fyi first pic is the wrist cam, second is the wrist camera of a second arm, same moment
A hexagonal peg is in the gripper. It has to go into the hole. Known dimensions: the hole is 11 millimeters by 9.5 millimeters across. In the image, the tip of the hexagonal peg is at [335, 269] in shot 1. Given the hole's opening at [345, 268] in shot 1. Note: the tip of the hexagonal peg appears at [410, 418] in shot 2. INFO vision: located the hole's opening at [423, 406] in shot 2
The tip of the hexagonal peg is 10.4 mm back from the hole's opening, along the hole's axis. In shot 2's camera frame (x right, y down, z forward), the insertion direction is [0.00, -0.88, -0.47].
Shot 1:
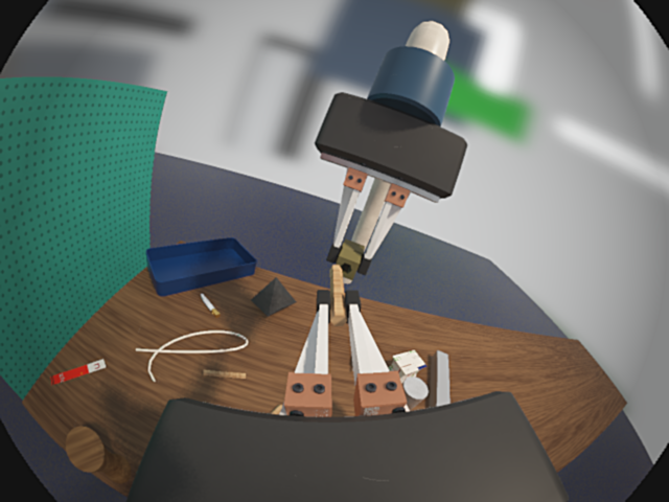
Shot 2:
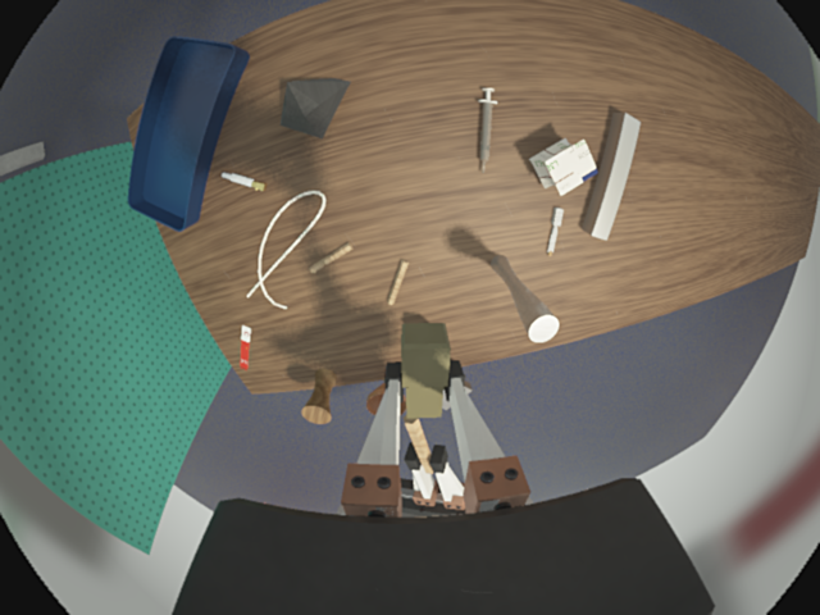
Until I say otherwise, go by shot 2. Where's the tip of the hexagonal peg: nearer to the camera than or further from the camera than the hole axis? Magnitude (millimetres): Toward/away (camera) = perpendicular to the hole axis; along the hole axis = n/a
1 mm nearer
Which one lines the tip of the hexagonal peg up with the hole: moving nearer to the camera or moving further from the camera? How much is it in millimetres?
1 mm further
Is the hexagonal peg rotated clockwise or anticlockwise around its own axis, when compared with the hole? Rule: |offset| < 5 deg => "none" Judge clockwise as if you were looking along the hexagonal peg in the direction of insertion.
Anticlockwise
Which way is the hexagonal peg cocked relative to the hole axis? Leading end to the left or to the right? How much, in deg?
11.9 deg left
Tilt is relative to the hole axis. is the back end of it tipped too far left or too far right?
right
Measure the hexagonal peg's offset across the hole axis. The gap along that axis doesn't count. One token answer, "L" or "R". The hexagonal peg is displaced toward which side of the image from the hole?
L
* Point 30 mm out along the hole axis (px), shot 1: [340, 283]
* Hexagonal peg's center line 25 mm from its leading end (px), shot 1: [336, 285]
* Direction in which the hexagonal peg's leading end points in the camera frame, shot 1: [-0.05, -0.36, 0.93]
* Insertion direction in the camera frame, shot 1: [0.15, -0.29, 0.95]
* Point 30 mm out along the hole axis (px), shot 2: [422, 436]
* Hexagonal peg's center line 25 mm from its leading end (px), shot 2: [419, 440]
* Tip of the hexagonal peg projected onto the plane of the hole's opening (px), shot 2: [410, 406]
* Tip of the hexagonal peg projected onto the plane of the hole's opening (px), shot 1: [337, 265]
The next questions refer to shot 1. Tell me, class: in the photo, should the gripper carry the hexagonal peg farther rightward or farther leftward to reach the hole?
It should carry it farther rightward.
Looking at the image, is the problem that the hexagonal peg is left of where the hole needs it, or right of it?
It's left of it.
